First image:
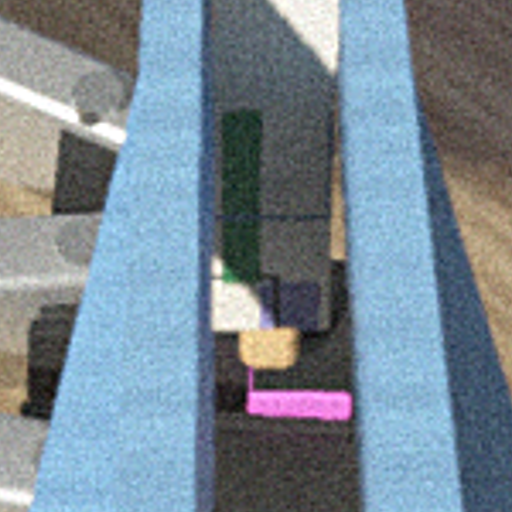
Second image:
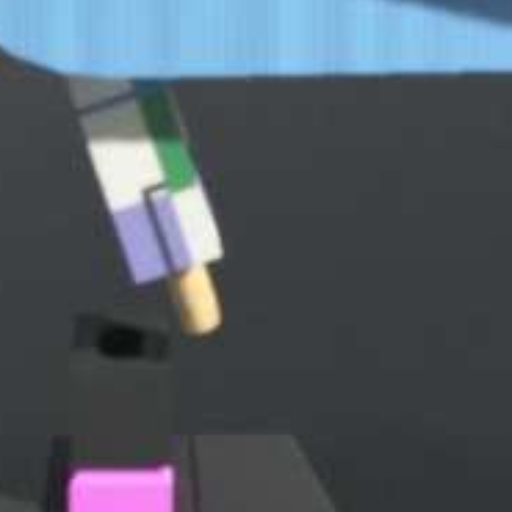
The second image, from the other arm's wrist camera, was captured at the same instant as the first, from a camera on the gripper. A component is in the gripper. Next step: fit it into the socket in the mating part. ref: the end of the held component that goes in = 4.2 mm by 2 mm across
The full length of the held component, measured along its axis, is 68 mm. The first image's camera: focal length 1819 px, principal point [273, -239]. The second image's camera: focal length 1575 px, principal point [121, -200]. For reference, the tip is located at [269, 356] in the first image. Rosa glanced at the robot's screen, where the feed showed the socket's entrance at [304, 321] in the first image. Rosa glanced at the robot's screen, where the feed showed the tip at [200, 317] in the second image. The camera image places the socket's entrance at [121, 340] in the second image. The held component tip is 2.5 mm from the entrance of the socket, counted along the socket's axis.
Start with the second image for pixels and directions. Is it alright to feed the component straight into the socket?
No. Tilt the component's back end 18 deg to the right, pivoting on its tip. Shift the component 4.5 mm to the left and 2.5 mm further from the camera. Then slide it straight in.
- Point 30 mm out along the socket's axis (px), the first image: [324, 75]
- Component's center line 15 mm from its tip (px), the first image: [272, 189]
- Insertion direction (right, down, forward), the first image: [-0.03, 0.74, 0.67]
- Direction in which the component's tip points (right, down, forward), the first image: [-0.01, 0.91, 0.41]
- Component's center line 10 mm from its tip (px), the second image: [144, 152]
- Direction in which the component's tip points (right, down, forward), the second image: [0.32, 0.94, 0.09]
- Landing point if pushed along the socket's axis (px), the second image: [200, 360]
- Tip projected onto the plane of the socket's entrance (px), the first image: [268, 374]
